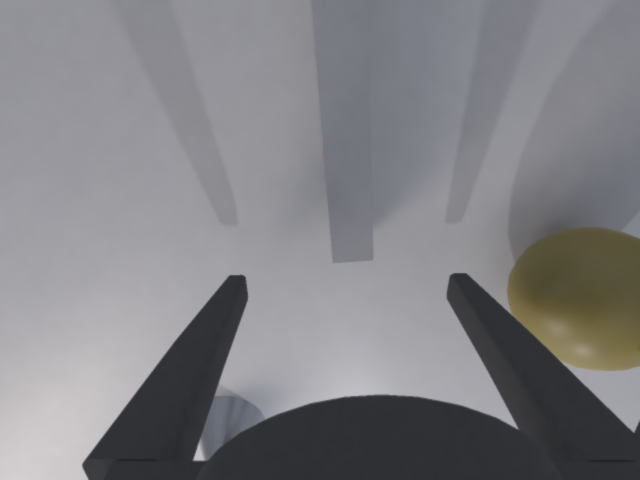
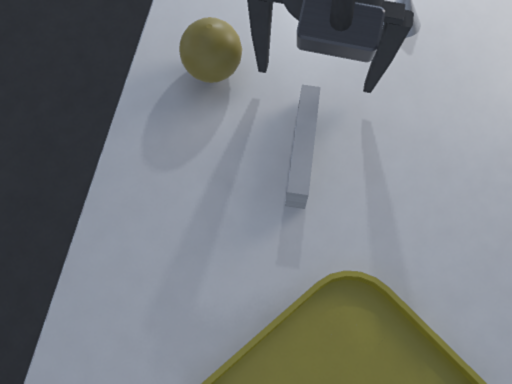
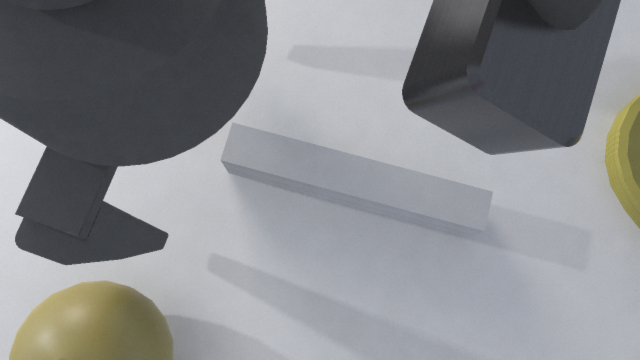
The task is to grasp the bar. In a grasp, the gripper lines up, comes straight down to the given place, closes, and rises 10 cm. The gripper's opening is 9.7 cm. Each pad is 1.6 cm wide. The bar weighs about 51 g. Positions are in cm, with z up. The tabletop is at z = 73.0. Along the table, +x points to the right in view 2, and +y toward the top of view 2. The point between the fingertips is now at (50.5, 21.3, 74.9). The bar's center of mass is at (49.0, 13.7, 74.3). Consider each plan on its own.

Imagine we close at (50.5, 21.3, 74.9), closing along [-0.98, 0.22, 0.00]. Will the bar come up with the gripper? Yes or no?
No

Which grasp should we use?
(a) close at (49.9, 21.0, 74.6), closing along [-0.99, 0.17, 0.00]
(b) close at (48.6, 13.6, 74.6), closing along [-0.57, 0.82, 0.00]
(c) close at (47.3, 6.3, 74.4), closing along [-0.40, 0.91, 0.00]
(b)

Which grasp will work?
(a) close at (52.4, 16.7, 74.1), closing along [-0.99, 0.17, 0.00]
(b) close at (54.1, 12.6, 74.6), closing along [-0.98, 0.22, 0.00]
(a)

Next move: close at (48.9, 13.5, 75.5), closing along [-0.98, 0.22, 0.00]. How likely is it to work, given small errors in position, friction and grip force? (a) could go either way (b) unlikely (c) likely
a
